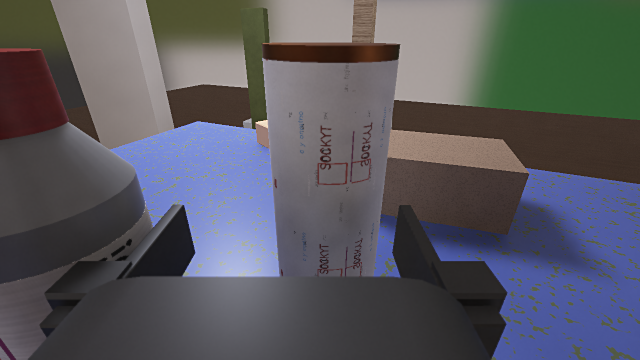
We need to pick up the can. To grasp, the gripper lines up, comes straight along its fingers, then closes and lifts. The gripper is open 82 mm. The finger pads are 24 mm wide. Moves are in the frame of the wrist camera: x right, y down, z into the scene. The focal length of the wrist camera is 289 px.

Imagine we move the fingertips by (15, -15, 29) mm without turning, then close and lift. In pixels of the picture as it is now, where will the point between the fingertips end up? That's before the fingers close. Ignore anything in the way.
(328, 191)

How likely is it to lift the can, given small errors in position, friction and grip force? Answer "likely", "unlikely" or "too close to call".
likely

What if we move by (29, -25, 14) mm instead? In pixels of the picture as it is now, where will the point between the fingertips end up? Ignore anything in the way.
(360, 168)

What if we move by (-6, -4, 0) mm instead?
(277, 219)

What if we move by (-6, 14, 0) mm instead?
(277, 264)

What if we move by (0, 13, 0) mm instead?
(293, 262)

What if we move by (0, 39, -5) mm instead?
(291, 334)

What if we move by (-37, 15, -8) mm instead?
(191, 275)

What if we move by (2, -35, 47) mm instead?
(304, 153)

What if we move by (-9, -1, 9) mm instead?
(273, 224)
